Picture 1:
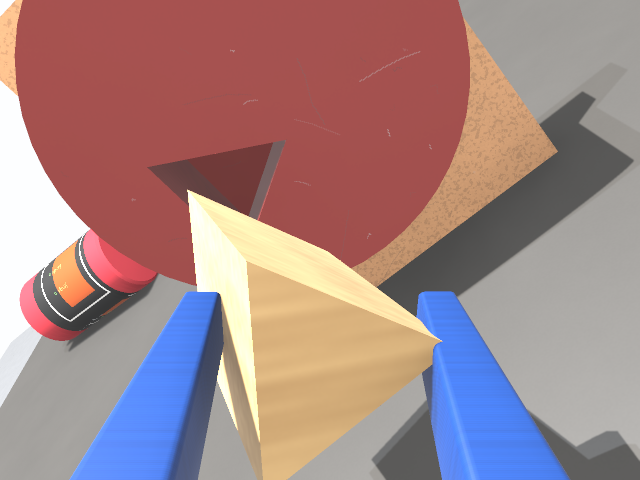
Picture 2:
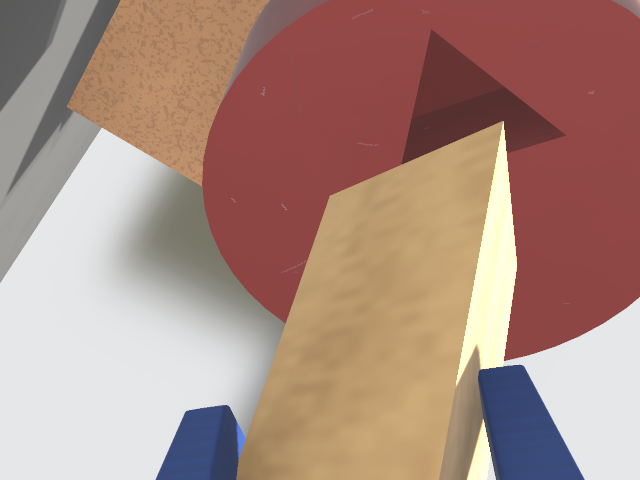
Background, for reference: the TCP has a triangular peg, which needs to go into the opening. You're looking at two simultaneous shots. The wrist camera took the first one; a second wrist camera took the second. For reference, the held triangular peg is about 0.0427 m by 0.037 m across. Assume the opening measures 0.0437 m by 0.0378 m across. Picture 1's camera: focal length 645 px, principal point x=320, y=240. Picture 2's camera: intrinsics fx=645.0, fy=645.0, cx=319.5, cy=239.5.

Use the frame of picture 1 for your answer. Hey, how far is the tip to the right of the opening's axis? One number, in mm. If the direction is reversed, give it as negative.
6
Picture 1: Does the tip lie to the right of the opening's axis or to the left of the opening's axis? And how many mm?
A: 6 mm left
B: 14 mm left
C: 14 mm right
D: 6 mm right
D
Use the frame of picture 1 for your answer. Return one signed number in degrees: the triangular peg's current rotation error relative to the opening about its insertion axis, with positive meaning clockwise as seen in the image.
40
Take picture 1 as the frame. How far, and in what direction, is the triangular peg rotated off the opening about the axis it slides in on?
40 degrees clockwise
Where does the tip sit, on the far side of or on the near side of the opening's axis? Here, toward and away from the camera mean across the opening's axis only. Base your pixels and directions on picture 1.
Far side
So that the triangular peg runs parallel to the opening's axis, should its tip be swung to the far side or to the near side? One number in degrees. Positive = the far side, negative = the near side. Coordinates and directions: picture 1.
-15
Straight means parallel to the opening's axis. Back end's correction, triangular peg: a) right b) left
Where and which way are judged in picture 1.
b
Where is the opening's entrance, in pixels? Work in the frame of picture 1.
x=226, y=190
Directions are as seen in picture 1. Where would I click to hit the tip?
x=241, y=263
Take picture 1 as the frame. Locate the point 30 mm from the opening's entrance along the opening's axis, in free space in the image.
x=220, y=232
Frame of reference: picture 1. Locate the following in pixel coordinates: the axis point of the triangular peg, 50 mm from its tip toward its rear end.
x=293, y=329
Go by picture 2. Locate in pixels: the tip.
x=446, y=200
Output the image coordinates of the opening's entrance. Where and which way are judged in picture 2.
x=463, y=121
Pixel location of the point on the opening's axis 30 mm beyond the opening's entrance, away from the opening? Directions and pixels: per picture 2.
x=474, y=197
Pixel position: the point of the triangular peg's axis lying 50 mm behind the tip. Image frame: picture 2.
x=390, y=449
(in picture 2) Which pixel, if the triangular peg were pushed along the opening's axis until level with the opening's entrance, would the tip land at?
x=437, y=104
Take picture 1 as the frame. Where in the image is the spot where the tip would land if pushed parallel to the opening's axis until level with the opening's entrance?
x=245, y=207
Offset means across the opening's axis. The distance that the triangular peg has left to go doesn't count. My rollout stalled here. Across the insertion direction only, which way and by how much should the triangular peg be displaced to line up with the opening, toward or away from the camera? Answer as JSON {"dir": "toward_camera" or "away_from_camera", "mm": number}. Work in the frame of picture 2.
{"dir": "away_from_camera", "mm": 6}
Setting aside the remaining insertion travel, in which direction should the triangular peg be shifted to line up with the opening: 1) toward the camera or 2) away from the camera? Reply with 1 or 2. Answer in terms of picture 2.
2
